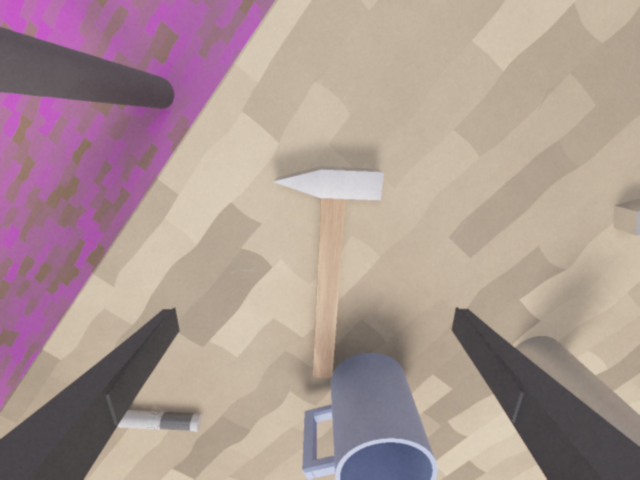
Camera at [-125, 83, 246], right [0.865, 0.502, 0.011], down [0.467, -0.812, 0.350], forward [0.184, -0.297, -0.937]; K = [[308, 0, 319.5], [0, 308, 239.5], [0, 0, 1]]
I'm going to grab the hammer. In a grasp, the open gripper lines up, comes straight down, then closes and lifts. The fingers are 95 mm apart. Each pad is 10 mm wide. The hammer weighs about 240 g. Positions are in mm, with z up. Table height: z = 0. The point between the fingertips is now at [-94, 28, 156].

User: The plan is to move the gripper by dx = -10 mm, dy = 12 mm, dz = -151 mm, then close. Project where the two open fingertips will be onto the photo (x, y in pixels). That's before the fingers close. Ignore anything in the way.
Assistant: [252, 189] and [373, 189]

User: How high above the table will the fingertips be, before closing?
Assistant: 5 mm

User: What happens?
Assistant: A finger hits the hammer on the way in.

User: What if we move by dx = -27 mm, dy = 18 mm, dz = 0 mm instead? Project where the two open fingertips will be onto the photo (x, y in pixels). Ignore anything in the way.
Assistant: [115, 240] and [421, 240]

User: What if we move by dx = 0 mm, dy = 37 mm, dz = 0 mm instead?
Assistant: [222, 229] and [529, 230]
